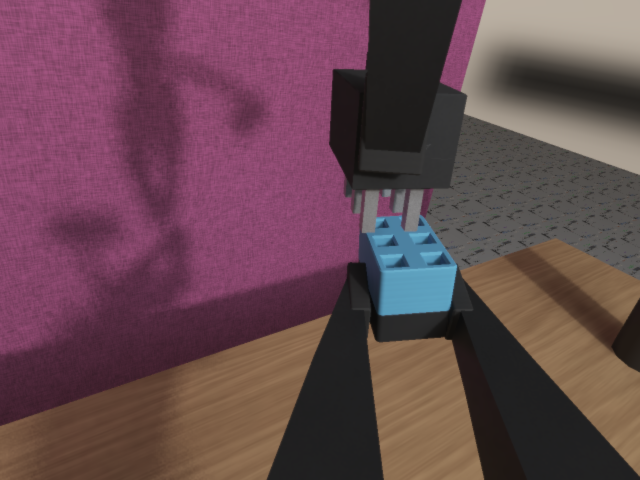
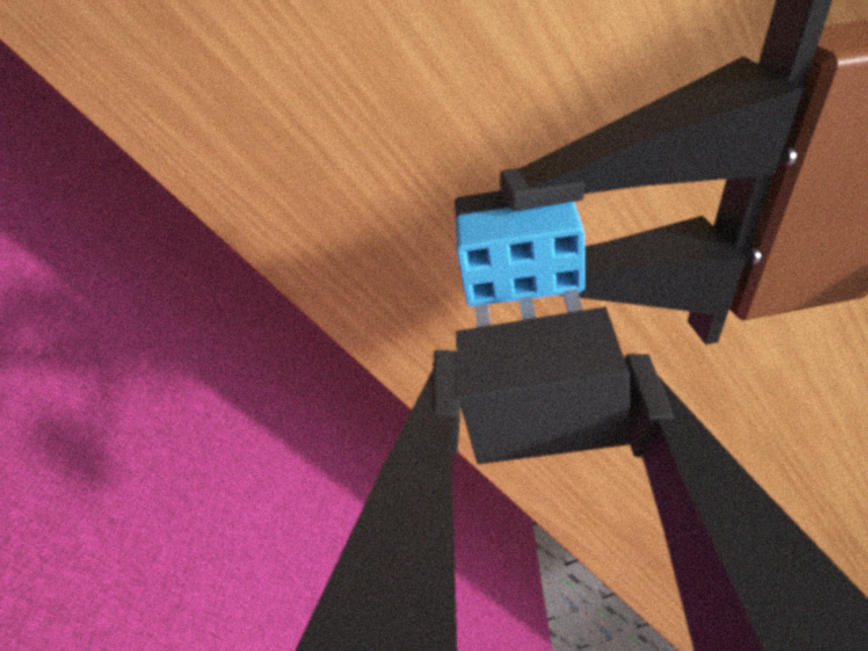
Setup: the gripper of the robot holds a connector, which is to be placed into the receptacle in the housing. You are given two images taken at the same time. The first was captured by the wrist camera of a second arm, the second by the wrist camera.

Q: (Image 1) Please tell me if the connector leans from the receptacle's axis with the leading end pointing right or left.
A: Left
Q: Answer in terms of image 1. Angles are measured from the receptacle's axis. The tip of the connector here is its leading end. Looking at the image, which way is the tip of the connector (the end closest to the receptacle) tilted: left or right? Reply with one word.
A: left
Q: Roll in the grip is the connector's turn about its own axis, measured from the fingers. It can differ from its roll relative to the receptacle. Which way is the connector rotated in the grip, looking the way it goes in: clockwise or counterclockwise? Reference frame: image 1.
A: counterclockwise
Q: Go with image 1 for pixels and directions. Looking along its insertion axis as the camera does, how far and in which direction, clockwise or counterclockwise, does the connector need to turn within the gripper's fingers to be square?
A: It needs to turn 13° clockwise in the fingers.
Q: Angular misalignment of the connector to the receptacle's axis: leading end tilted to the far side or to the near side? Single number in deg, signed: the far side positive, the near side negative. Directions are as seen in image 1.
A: -1
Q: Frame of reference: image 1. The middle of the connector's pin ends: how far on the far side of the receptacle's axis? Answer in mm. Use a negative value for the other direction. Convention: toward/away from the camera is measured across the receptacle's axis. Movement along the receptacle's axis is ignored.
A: -2.2
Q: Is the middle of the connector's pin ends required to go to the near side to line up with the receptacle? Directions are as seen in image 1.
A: No
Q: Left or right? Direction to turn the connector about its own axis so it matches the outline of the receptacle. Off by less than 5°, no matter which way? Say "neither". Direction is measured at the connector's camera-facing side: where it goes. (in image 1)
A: neither
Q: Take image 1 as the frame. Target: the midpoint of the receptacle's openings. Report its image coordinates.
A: (403, 239)
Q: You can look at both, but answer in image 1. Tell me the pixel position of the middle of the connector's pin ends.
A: (377, 210)
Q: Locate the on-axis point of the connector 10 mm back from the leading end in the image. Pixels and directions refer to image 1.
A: (380, 179)
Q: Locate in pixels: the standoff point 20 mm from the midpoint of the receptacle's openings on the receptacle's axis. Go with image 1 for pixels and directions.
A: (409, 179)
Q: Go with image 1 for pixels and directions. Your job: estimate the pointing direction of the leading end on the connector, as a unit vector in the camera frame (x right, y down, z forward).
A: [-0.04, 0.88, 0.48]
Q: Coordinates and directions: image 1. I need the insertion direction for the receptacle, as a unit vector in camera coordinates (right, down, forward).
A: [0.01, 0.88, 0.48]
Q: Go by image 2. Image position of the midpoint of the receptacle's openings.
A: (522, 270)
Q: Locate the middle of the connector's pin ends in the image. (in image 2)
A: (528, 319)
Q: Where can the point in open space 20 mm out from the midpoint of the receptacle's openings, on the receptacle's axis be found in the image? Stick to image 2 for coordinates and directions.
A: (531, 318)
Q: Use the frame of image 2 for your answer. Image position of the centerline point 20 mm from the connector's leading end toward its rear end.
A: (537, 369)
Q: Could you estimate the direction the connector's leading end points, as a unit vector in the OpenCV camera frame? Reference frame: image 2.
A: [0.00, -0.64, 0.77]
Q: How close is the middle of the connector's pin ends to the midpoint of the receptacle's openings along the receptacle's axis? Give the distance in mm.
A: 10.4 mm
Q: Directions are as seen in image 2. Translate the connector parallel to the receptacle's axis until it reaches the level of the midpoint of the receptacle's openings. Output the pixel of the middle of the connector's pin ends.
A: (524, 294)
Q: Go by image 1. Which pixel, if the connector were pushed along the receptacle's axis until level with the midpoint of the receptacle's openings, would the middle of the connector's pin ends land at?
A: (375, 240)
